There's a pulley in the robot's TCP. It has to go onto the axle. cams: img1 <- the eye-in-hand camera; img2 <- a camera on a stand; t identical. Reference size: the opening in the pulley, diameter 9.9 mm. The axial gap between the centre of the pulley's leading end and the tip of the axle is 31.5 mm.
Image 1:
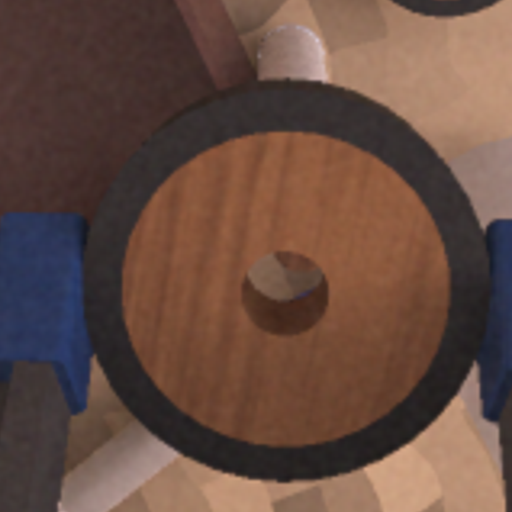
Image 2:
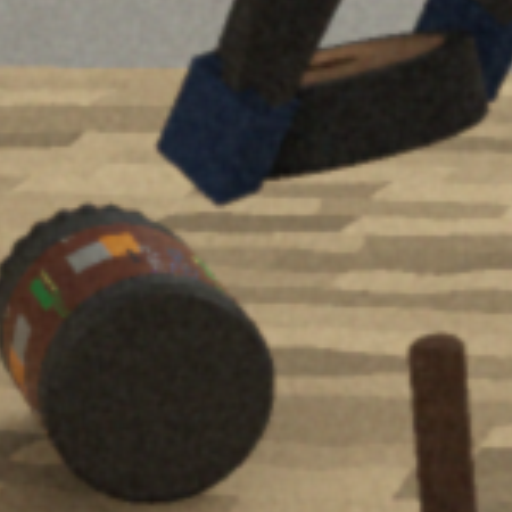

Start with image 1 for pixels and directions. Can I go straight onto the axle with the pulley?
Not yet. Tilt the pulley's tail end 10° away from the camera, pivoting on its leading end. Move the pulley 2.4 mm right and 12.8 mm away from the camera. Then guide it straight on.
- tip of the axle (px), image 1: (302, 248)
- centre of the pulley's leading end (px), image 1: (285, 262)
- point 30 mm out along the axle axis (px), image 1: (308, 345)
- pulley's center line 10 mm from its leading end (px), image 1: (285, 285)
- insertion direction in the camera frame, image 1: [0.01, -0.40, 0.92]
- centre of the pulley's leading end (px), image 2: (349, 145)
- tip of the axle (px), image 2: (436, 340)
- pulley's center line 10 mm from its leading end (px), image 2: (335, 85)
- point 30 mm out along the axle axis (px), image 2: (422, 160)
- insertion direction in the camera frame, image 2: [0.03, 0.97, 0.25]
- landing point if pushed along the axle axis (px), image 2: (363, 334)
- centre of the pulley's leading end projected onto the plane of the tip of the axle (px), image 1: (283, 172)

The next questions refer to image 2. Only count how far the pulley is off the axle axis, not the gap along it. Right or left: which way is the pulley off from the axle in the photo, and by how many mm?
Left, 11.4 mm

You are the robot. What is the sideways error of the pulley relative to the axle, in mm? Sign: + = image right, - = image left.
-11.4 mm
